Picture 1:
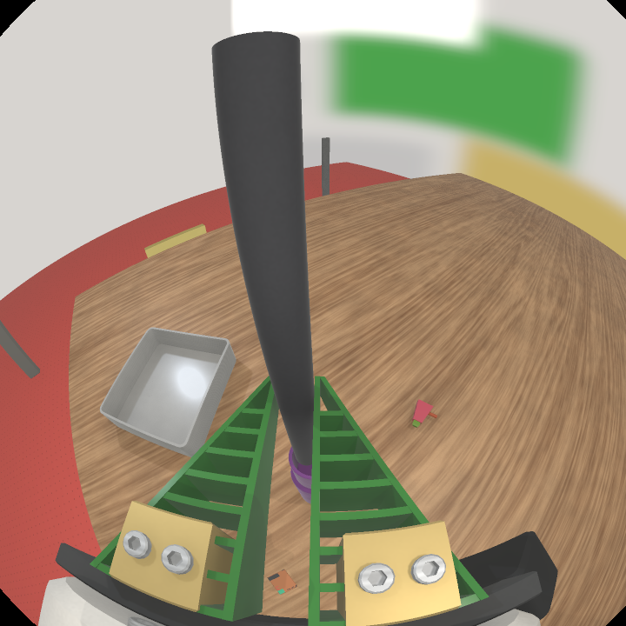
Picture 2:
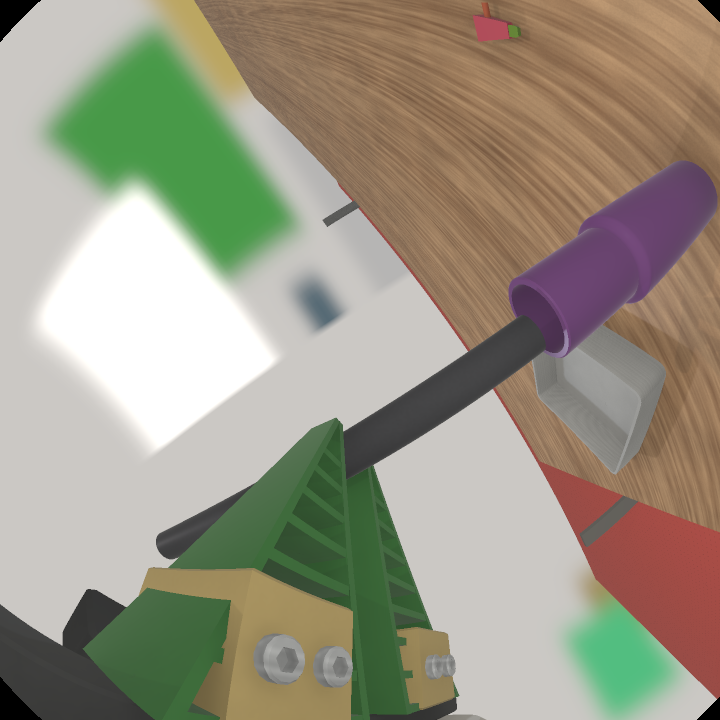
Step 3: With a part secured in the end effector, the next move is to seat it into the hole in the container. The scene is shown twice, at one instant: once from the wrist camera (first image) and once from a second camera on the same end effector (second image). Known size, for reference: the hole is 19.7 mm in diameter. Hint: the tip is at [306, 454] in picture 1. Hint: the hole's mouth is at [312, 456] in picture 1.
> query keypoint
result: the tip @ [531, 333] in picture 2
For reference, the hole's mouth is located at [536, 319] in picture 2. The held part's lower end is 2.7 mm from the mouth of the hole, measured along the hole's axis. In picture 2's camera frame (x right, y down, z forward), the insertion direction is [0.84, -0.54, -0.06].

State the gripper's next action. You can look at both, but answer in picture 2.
It's lined up and straight, so push it straight in.
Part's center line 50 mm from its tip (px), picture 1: [297, 409]
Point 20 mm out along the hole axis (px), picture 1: [311, 443]
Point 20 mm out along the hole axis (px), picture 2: [474, 363]
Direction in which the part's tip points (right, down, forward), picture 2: [0.84, -0.54, -0.07]
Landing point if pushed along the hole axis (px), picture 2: [539, 327]
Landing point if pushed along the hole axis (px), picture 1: [307, 456]
